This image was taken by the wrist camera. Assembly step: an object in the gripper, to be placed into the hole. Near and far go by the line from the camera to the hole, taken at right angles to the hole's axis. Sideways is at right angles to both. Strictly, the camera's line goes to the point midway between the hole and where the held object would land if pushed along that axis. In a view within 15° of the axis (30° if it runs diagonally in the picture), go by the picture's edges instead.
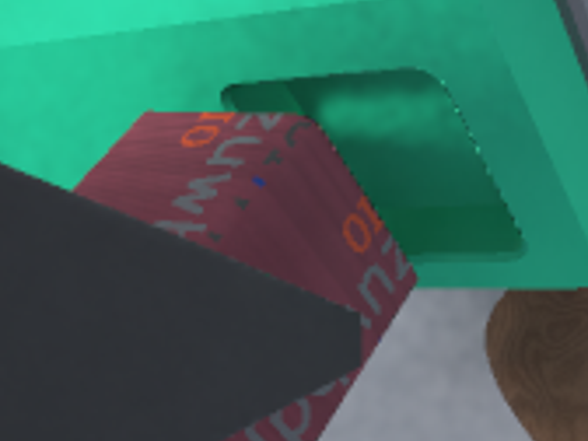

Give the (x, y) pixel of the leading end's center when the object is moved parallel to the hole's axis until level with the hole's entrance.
(300, 176)

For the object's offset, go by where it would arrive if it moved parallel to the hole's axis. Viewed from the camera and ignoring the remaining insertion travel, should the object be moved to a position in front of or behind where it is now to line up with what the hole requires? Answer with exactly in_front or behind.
in_front

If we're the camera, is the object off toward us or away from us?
away from us

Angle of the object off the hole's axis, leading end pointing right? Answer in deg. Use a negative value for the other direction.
5

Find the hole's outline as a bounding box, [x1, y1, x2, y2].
[216, 70, 528, 260]

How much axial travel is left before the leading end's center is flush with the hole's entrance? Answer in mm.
4.3 mm

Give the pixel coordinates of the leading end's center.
(288, 196)

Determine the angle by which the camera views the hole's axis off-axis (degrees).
52

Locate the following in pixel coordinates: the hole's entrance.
(379, 177)

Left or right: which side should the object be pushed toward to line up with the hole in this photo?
right

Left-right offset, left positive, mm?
9.7 mm

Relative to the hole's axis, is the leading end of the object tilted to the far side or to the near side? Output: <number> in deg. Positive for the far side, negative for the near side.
-6

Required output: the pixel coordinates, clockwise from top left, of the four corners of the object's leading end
(150, 111), (314, 115), (418, 275), (268, 259)
